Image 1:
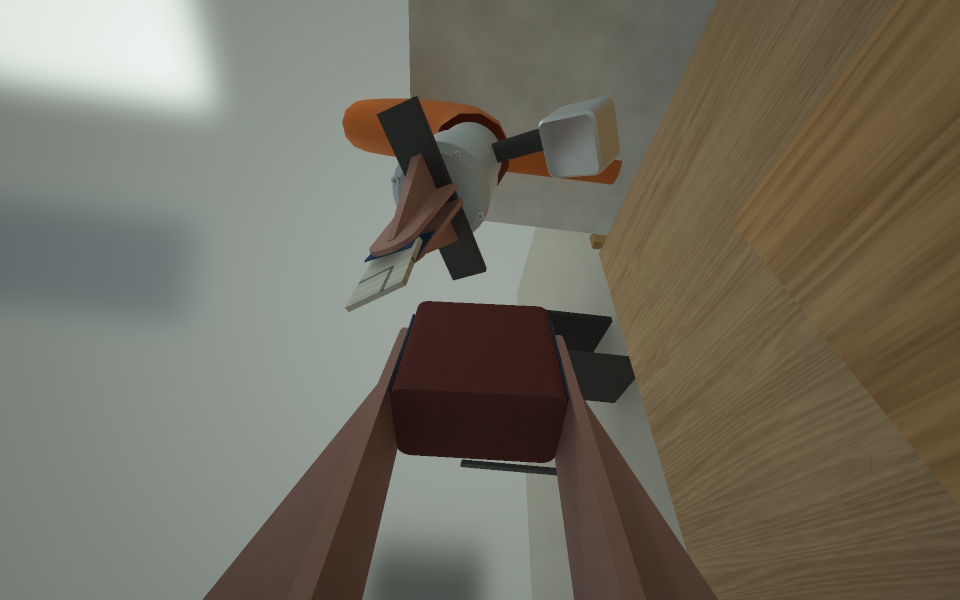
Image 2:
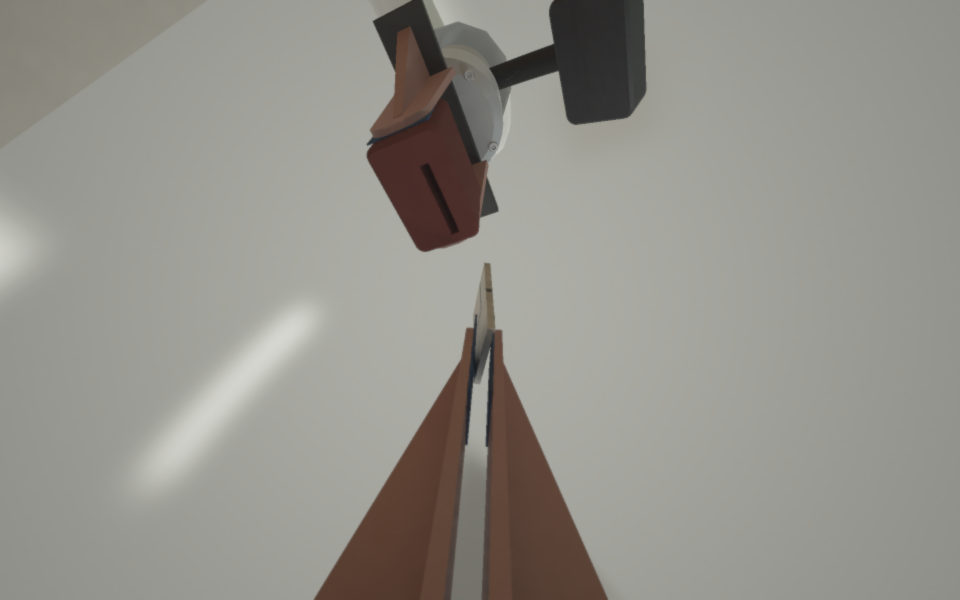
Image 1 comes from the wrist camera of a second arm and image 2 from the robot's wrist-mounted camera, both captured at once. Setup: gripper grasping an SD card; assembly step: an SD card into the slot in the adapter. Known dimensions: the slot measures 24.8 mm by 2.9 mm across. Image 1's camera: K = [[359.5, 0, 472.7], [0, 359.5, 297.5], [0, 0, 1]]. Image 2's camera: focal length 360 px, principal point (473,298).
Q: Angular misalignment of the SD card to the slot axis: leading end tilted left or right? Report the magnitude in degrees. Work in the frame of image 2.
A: Left, 2°
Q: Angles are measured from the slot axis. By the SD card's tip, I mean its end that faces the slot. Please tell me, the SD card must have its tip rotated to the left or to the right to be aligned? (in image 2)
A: To the right.
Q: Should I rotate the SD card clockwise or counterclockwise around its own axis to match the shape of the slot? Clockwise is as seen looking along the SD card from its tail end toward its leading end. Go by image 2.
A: Counterclockwise
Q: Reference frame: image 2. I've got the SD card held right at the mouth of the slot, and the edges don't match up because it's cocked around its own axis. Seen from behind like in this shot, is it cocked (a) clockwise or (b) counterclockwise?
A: a
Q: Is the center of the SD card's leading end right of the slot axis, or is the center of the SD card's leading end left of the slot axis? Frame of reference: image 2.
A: Right
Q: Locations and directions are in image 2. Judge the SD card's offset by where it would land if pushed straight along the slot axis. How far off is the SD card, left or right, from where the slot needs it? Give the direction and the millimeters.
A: 16.5 mm right
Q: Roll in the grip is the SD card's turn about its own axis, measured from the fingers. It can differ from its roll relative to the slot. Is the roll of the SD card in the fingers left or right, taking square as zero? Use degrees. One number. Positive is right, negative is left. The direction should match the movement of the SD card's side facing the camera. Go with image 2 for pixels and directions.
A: 7
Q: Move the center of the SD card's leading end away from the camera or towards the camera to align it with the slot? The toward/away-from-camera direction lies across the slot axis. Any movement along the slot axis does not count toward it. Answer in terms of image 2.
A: Towards
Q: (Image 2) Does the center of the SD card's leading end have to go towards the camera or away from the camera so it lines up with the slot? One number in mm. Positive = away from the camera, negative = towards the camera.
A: -28.3
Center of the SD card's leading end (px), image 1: (374,297)
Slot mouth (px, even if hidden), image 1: (472,322)
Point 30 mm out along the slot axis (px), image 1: (476,274)
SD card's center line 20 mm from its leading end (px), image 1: (389,266)
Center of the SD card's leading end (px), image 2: (481,290)
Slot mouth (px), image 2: (440,201)
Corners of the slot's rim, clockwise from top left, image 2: (419,166), (428,163), (459,231), (451,234)
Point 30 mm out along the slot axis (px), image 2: (429,250)
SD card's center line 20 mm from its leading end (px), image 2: (482,329)
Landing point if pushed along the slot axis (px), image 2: (481,276)
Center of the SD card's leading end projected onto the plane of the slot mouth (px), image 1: (366,312)
